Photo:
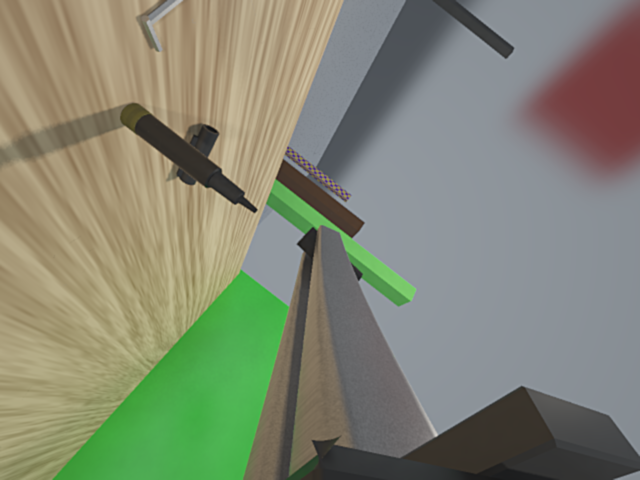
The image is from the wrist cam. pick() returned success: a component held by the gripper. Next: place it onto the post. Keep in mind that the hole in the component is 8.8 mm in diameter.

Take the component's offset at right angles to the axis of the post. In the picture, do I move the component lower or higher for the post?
Move it lower in the picture.

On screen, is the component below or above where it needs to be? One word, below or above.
above

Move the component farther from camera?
No

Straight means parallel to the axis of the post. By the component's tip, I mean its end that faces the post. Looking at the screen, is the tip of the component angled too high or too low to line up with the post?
Too high

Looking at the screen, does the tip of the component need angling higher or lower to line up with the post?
Lower
